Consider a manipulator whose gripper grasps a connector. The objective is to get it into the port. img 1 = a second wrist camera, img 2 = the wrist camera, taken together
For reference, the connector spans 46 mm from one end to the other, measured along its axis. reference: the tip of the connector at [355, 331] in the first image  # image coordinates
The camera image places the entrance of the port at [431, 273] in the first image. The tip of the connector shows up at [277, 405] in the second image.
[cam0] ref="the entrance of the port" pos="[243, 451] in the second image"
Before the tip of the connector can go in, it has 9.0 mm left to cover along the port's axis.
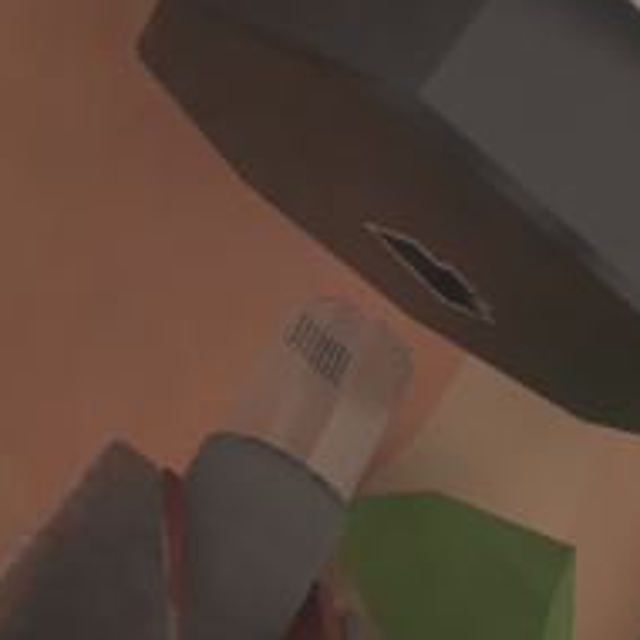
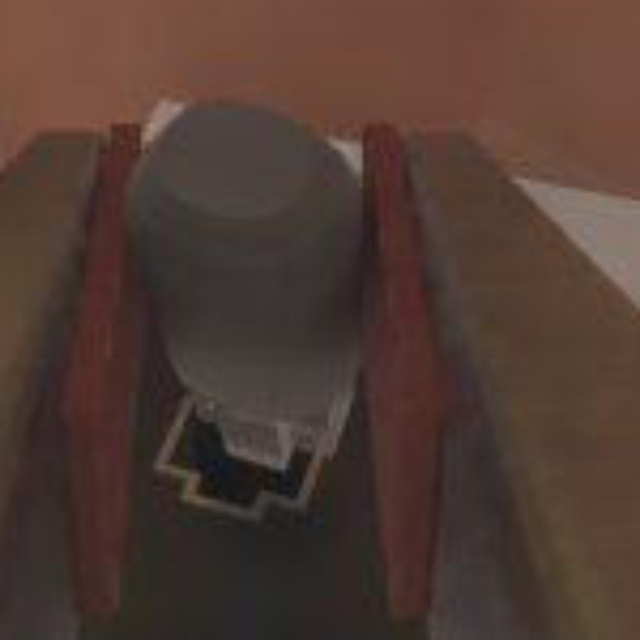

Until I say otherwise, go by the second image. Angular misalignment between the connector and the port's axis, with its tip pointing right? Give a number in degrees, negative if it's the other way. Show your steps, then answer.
Tip at [277, 405]
30 mm back along its center line: [253, 267]
If it were straight, that would be at [282, 166]
The difference has a component of 29.0 px left
At about 14.6 px/mm, that's 29.0 / 14.6 = 2.0 mm
Its back end leans asin(2.0 / 30) = 4° that way, so its tip points right
Answer: 4
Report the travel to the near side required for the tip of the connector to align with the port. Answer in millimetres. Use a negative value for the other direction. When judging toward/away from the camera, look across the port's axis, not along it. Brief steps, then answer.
The second image: tip at [277, 405], port at [243, 451]
The first image: tip at [355, 331], port at [431, 273]
Let g be the gap along the axis, d the offset away from the second image's camera, and s the offset to the right in the second image
s ≈ 2.9 mm
In the second image it looks 4.0 mm out along the axis: 0.54 g + 0.84 d - 0.02 s = 4.0
In the first image it looks 8.4 mm out along the axis: 0.98 g + 0.19 d - 0.07 s = 8.4
Solving: g = 9.0 mm, d = -0.9 mm
Answer: -0.9
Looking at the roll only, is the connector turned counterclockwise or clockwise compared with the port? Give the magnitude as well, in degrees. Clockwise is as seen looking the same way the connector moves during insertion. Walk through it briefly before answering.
Across its tip, its midline runs from [212, 385] to [344, 423]
Matched to the port, that would run from [212, 387] to [344, 422]
So it's rolled about 1° clockwise
Answer: clockwise, 1°
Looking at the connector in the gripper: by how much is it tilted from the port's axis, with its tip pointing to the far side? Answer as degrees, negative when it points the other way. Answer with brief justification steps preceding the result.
Tip at [277, 405]
30 mm back along its center line: [253, 267]
If it were straight, that would be at [282, 166]
The difference has a component of 89.5 px to the near side
At about 10.77 px/mm, that's 89.5 / 10.77 = 8.3 mm
Its back end leans asin(8.3 / 30) = 16° that way, so its tip points to the far side
Answer: 16
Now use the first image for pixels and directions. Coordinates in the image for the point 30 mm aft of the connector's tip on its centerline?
[198, 620]
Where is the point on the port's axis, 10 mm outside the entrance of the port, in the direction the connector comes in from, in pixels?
[368, 357]
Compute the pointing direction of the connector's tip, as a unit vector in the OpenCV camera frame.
[0.48, -0.78, 0.41]
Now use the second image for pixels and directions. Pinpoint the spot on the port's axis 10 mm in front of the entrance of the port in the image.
[242, 389]
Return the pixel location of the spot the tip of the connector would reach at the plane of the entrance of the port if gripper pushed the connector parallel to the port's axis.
[276, 461]
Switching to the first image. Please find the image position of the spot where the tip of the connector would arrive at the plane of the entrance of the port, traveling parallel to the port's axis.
[412, 254]
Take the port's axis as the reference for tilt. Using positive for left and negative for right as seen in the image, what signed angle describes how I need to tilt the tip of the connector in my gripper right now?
-9°
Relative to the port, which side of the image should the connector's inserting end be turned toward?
Right
